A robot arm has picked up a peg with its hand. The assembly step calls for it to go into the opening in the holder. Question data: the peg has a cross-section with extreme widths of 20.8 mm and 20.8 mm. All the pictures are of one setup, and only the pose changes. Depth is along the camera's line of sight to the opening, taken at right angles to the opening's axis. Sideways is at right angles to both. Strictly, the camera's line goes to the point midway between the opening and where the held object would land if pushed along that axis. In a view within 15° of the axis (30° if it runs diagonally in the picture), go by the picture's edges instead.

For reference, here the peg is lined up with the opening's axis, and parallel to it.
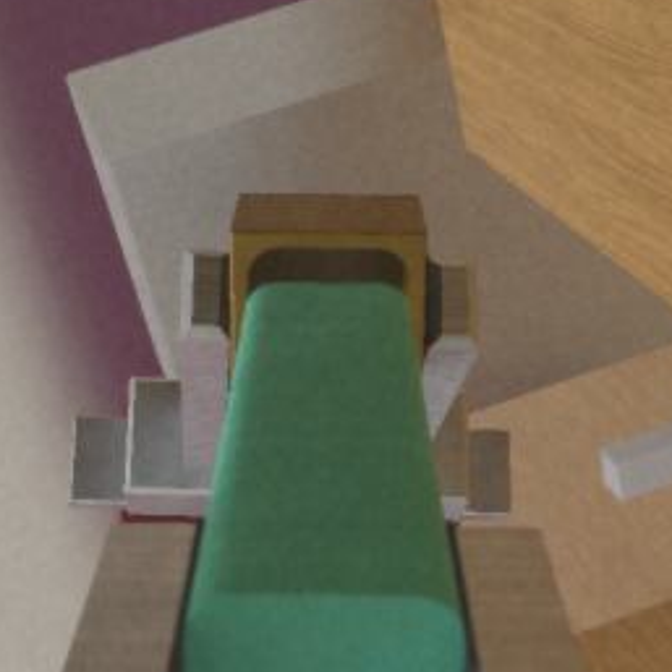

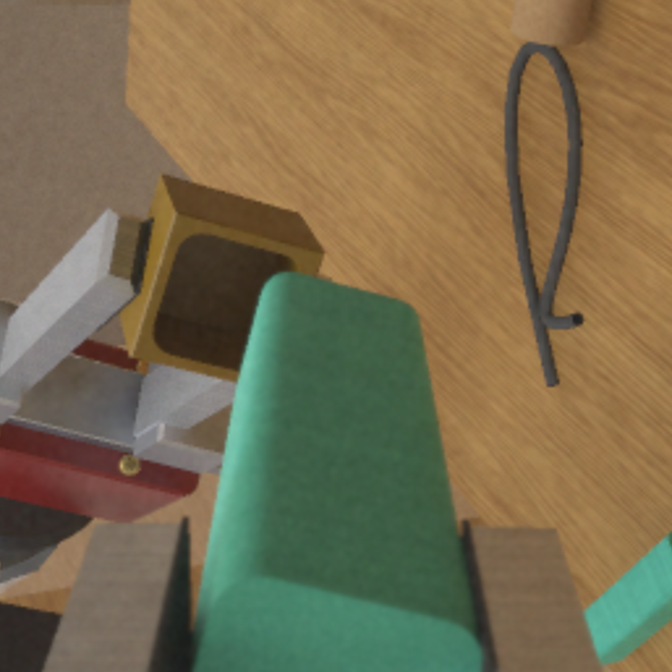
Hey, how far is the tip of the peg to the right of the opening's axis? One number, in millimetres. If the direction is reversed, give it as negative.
9.6
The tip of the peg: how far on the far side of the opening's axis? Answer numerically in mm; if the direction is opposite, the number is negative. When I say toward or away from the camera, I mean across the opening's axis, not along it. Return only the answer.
-11.9
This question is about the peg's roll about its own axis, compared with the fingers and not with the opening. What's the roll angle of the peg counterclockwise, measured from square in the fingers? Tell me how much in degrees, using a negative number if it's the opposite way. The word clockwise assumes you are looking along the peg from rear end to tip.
-14.7
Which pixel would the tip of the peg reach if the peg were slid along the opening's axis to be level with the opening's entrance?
[250, 220]
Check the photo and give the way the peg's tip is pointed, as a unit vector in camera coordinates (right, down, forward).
[0.01, -0.38, 0.93]

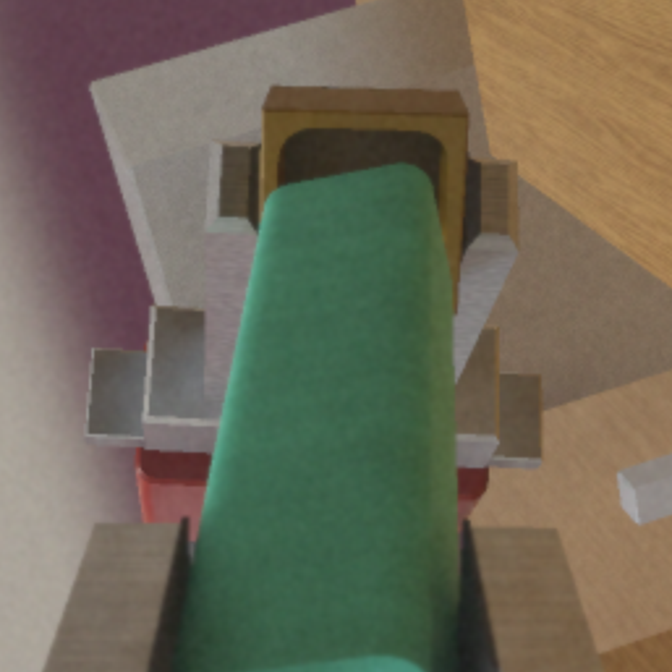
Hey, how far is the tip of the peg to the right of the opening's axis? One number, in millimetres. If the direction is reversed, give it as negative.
-0.3
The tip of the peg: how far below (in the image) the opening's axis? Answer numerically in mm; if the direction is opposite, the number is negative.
1.8
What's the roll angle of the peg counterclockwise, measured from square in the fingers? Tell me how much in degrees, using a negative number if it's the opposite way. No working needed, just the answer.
13.7
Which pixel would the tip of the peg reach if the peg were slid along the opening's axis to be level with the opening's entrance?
[359, 228]
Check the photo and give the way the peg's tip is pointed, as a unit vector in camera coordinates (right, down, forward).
[0.06, -0.58, 0.81]
